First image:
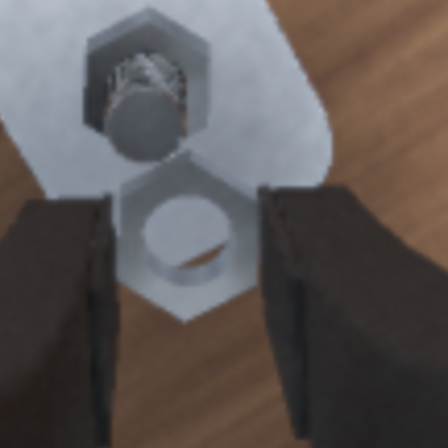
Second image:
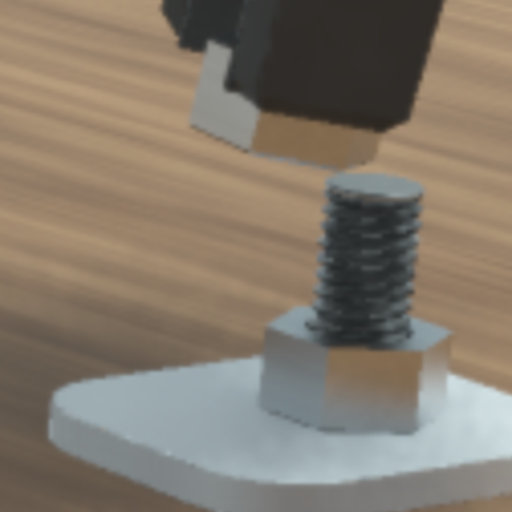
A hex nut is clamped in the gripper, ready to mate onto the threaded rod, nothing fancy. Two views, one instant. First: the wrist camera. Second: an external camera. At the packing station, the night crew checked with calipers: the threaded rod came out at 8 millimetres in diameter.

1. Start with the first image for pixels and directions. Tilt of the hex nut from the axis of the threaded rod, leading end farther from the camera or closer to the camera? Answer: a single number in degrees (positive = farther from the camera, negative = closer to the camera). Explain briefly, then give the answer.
Leading end at [186, 225]
10 mm back along its center line: [188, 250]
If it were straight, that would be at [188, 267]
The difference has a component of 16.5 px closer to the camera
At about 10.48 px/mm, that's 16.5 / 10.48 = 1.6 mm
Its tail end leans asin(1.6 / 10) = 9° that way, so its leading end points farther from the camera
So: 9
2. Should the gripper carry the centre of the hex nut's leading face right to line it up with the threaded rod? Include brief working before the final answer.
Leading end at [186, 225], threaded rod at [145, 126]
Gap along the axis ≈ 3.6 mm
Pushed straight on, it lands at [185, 211]
Its miss has a component of 39.1 px right
Scale that way ≈ 10.43 px/mm
Offset = 39.1 / 10.43 = 3.7 mm
So: no
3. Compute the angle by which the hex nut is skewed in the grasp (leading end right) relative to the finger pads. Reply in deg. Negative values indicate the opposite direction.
0
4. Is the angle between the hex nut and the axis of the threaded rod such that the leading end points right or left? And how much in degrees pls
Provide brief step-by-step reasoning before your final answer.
Leading end at [186, 225]
10 mm back along its center line: [188, 250]
If it were straight, that would be at [188, 267]
The difference has a component of 0.7 px right
At about 11.33 px/mm, that's 0.7 / 11.33 = 0.1 mm
Its tail end leans asin(0.1 / 10) = 1° that way, so its leading end points left
So: 1° left
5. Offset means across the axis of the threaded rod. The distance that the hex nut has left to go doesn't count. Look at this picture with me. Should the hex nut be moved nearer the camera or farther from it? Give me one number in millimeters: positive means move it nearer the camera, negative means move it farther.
+8.6 mm
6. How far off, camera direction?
8.6 mm too far from the camera.
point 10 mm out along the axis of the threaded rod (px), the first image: [144, 161]
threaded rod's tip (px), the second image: [374, 183]
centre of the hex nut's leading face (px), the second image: [280, 145]
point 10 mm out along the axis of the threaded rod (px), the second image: [388, 55]
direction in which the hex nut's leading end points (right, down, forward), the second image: [-0.20, 0.92, 0.34]
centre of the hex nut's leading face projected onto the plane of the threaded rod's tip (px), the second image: [276, 191]
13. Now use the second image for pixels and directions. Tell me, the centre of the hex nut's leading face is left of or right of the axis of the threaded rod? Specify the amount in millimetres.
7.4 mm left
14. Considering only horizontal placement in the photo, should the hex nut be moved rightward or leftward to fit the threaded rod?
It should be moved rightward.
